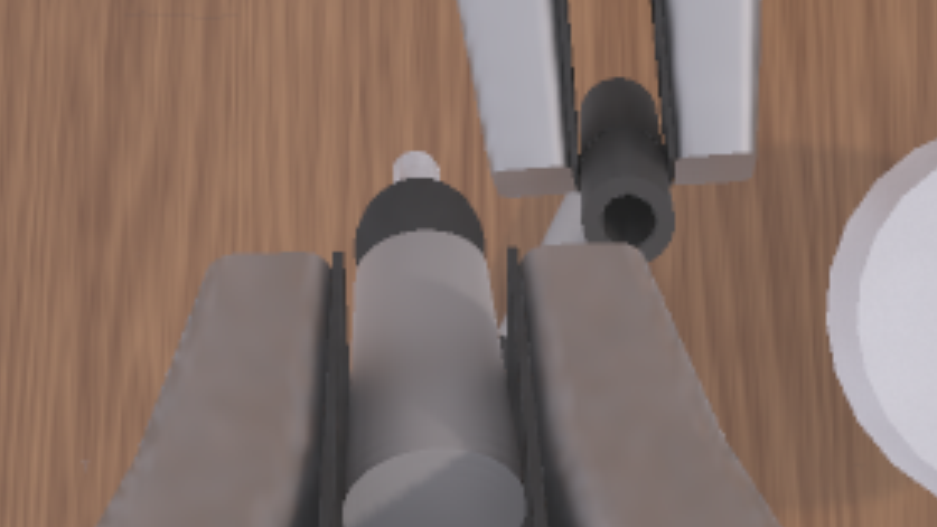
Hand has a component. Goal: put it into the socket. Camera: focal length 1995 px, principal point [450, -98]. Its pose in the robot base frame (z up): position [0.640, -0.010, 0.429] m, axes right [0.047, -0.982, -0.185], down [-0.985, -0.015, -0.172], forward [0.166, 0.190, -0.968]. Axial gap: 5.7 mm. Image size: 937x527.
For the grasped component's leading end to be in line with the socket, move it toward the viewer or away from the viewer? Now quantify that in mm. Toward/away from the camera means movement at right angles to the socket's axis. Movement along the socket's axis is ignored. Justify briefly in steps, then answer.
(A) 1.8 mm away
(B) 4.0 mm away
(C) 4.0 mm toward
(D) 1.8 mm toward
Leading end at [415, 174], socket at [628, 221]
Gap along the axis ≈ 5.7 mm
Pushed straight in, it lands at [421, 154]
Its miss has a component of 48.5 px toward the viewer
Scale that way ≈ 12.01 px/mm
Offset = 48.5 / 12.01 = 4.0 mm
Answer: B
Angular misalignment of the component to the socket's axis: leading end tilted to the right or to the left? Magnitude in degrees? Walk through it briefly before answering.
Leading end at [415, 174]
50 mm back along its center line: [428, 402]
If it were straight, that would be at [343, 433]
The difference has a component of 82.6 px to the right
At about 18.83 px/mm, that's 82.6 / 18.83 = 4.4 mm
Its back end leans asin(4.4 / 50) = 5° that way, so its leading end points to the left
Answer: Left, 5°
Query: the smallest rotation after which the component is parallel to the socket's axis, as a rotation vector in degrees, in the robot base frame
[-5, -2, -2]
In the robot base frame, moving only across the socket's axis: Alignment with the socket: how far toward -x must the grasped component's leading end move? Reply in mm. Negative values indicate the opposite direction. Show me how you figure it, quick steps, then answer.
Move to the right ≈ 17.1 mm, along [-0.04, -0.99, -0.15]
Move away from the viewer ≈ 4.0 mm, along [-0.95, 0.08, -0.30]
x: 17.1 × -0.04 + 4.0 × -0.95 = -4.5 mm
Answer: 4.5
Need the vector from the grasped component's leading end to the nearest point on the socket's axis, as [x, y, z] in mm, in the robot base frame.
[-4.5, -16.5, -3.8]
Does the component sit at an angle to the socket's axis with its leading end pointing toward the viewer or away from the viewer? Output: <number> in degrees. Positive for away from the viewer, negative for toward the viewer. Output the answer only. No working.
2
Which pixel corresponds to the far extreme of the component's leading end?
[414, 197]
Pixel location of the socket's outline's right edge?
[655, 224]
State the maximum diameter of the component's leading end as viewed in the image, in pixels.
48 px
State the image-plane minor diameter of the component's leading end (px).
47 px
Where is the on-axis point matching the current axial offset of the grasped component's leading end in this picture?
[630, 243]
